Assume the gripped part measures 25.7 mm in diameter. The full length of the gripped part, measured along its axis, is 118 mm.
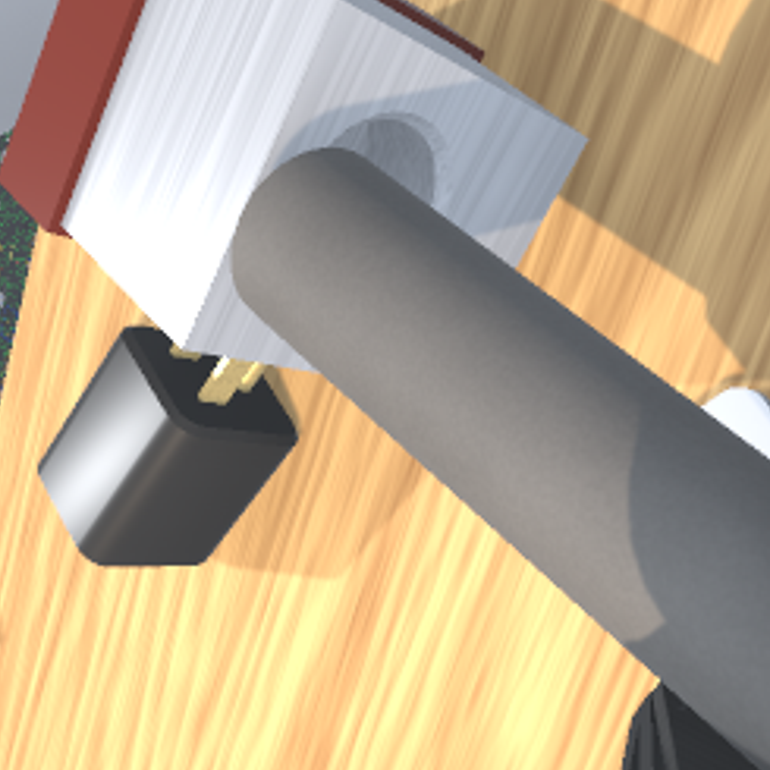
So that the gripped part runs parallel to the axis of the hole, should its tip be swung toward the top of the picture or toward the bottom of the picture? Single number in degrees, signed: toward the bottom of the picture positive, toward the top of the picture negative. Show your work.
Tip at x=313, y=239
50 mm back along its center line: x=562, y=444
If it were straight, that would be at x=556, y=453
The difference has a component of 11.2 px toward the top of the picture
At about 8.57 px/mm, that's 11.2 / 8.57 = 1.3 mm
Its rear end leans asin(1.3 / 50) = 1° that way, so its tip points toward the bottom of the picture
Answer: -1
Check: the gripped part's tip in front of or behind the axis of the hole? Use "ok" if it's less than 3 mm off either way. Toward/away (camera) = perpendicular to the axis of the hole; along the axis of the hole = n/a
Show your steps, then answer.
Tip at x=313, y=239, hole at x=375, y=210
Gap along the axis ≈ 9.0 mm
Pushed straight in, it lands at x=276, y=207
Its miss has a component of 80.2 px toward the viewer
Scale that way ≈ 5.18 px/mm
Offset = 80.2 / 5.18 = 15.5 mm
Answer: In front
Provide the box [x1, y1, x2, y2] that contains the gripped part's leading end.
[230, 147, 389, 324]
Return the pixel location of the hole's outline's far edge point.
x=418, y=250
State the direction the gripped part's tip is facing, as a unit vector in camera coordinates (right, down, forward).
[-0.67, -0.61, 0.42]
